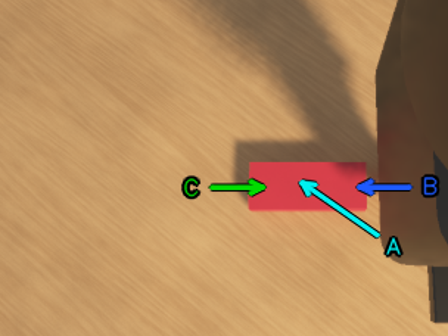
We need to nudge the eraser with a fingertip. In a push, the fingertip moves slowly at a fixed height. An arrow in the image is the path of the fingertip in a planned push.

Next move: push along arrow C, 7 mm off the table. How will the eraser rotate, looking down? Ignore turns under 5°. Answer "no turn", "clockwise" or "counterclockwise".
no turn
